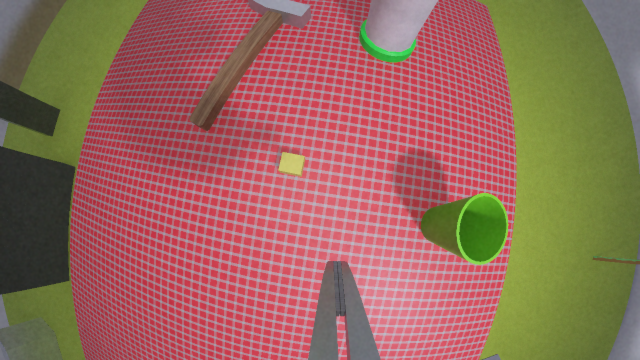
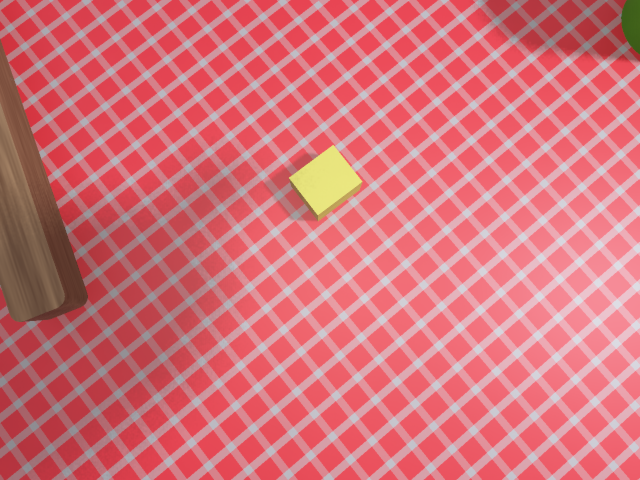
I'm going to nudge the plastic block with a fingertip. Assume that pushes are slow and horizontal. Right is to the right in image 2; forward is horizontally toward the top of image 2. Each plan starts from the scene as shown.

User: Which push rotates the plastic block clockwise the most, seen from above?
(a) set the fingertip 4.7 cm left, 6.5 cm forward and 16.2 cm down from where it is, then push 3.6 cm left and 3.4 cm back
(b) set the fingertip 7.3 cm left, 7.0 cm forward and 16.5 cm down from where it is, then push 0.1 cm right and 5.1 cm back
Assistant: (b)

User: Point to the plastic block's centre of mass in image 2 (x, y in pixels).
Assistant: [325, 184]
